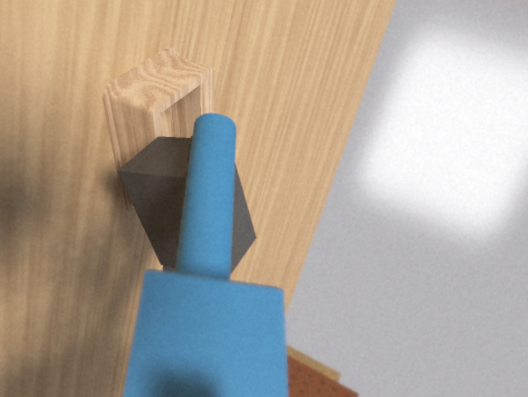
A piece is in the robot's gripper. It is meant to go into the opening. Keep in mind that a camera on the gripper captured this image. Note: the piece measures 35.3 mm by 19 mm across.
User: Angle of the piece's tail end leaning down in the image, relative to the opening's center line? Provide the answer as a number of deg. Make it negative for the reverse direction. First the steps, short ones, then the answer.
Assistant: Leading end at (157, 202)
10 mm back along its center line: (183, 205)
If it were straight, that would be at (184, 214)
The difference has a component of 8.3 px up in the image
At about 3.35 px/mm, that's 8.3 / 3.35 = 2.5 mm
Its tail end leans asin(2.5 / 10) = 14° that way, so its leading end points down in the image
Answer: -14

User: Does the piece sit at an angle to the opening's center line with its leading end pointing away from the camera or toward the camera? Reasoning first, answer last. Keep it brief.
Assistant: Leading end at (157, 202)
10 mm back along its center line: (183, 205)
If it were straight, that would be at (184, 214)
The difference has a component of 3.0 px toward the camera
At about 1.51 px/mm, that's 3.0 / 1.51 = 2.0 mm
Its tail end leans asin(2.0 / 10) = 12° that way, so its leading end points away from the camera
Answer: away

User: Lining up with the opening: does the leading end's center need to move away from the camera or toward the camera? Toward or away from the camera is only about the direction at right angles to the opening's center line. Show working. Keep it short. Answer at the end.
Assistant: Leading end at (157, 202), opening at (188, 149)
Gap along the axis ≈ 5.9 mm
Pushed straight in, it lands at (142, 194)
Its miss has a component of 23.3 px toward the camera
Scale that way ≈ 1.57 px/mm
Offset = 23.3 / 1.57 = 14.8 mm
Answer: away

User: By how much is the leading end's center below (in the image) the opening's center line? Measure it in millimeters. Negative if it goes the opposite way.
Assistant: 19.7

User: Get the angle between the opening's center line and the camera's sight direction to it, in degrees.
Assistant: 61
